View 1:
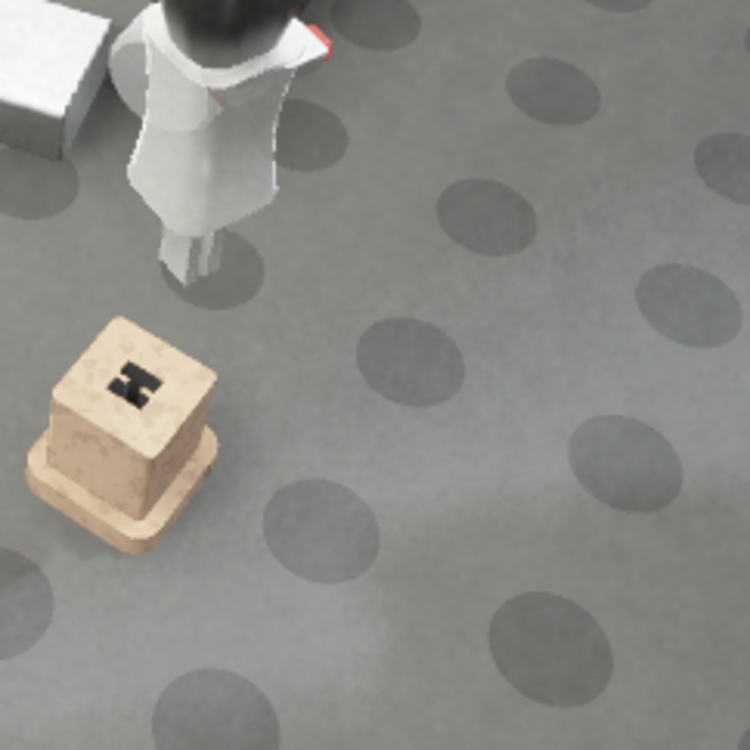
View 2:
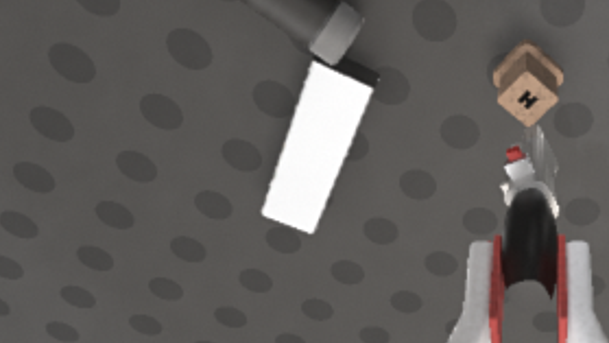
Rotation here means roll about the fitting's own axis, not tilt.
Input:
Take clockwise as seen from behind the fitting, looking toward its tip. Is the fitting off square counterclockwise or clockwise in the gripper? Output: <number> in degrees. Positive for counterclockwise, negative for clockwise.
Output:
+24

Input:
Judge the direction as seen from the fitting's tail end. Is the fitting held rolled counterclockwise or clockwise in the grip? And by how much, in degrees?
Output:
counterclockwise, 24°

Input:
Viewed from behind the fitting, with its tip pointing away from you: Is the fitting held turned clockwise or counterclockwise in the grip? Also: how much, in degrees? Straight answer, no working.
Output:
counterclockwise, 24°
